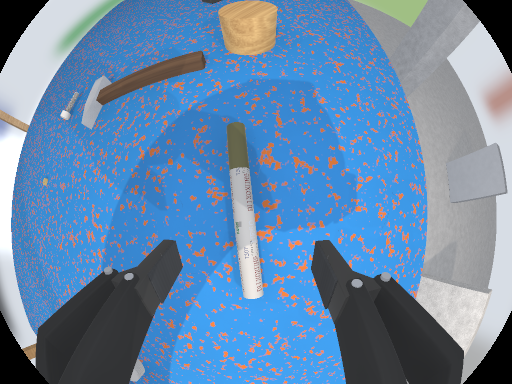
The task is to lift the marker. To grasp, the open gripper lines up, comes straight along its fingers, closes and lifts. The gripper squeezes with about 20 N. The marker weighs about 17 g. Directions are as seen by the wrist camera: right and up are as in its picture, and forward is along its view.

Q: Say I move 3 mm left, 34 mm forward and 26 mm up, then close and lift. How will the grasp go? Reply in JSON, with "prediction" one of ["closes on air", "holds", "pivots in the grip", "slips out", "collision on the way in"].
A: {"prediction": "holds"}
